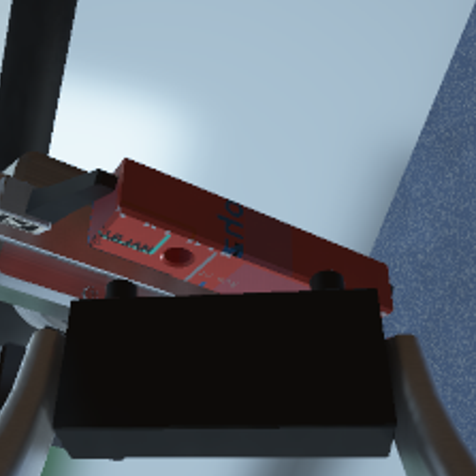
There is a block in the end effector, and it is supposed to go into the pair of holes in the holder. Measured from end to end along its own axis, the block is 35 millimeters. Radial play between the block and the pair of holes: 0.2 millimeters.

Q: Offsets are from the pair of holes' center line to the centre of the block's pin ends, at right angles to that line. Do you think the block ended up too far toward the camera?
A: Yes

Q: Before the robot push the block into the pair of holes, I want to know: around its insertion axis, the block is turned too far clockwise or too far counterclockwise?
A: Too far counterclockwise

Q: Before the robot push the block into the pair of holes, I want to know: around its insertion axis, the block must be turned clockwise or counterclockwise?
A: Clockwise

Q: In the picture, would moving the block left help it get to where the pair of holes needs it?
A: No

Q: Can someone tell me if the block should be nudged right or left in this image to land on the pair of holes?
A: It should be nudged right.

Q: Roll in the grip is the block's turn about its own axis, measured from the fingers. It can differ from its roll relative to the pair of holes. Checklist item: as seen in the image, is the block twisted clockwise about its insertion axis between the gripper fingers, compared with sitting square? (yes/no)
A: No

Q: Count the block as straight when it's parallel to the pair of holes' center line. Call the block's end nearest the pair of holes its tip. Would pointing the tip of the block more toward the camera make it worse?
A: No

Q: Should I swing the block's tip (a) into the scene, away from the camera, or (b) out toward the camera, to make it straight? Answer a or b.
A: b
